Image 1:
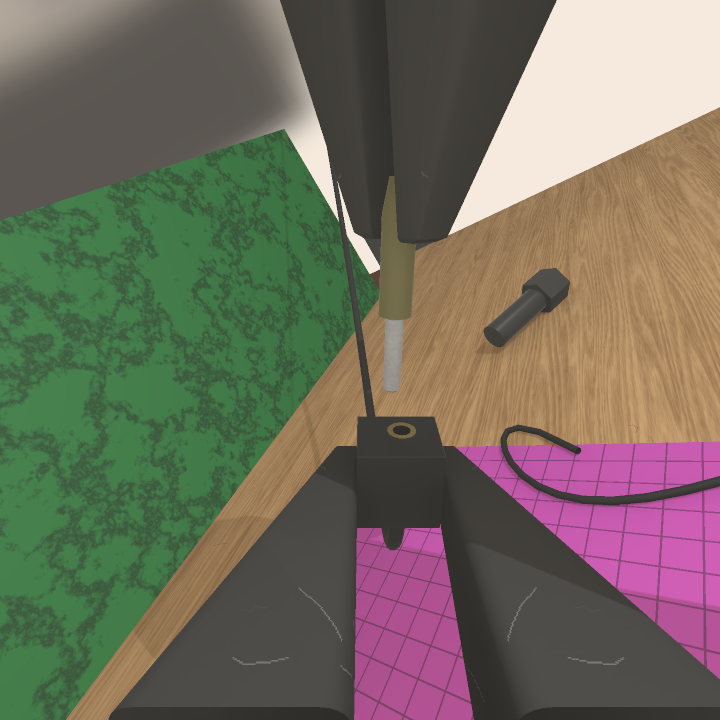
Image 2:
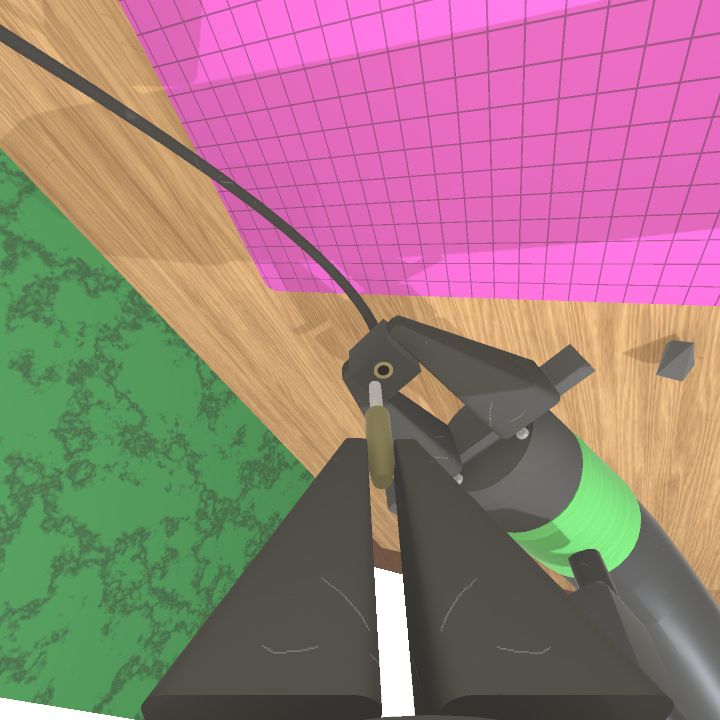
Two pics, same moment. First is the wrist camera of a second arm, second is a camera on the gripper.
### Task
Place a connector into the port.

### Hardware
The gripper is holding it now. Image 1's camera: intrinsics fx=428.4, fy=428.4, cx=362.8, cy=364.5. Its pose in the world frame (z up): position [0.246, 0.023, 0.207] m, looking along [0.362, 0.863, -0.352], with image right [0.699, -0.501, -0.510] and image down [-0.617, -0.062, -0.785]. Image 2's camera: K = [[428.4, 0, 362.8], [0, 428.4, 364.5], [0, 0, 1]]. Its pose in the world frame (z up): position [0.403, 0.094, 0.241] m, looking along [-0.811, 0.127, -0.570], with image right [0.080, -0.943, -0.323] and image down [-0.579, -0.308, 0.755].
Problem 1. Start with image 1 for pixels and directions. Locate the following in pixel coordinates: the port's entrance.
[401, 430]
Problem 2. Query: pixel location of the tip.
[391, 390]
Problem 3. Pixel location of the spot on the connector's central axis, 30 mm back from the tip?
[397, 259]
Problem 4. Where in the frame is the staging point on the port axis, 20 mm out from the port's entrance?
[405, 352]
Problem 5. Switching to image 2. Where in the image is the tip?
[374, 385]
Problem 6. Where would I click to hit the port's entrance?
[383, 370]
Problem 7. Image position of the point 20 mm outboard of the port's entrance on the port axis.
[388, 403]
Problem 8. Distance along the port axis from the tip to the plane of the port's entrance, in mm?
9.5 mm
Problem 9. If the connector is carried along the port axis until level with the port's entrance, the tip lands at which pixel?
[373, 370]
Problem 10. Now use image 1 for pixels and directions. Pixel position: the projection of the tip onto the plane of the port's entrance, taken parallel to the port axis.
[390, 424]
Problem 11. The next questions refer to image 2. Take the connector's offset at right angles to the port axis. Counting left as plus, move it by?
-3.6 mm
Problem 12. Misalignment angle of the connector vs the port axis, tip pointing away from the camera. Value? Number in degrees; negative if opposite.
3
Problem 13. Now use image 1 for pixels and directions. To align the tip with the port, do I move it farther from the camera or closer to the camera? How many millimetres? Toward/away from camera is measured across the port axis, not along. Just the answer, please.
Closer, 2.4 mm
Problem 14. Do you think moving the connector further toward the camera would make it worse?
No
